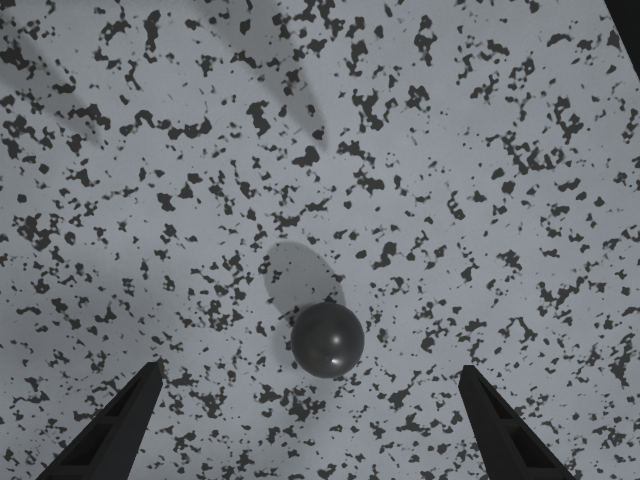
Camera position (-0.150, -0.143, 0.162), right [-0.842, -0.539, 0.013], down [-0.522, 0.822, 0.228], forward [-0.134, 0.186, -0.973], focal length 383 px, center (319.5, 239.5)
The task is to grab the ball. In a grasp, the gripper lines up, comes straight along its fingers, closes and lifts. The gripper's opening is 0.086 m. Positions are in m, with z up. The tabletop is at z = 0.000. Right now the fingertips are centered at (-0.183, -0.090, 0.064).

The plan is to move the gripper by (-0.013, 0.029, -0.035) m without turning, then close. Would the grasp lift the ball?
No
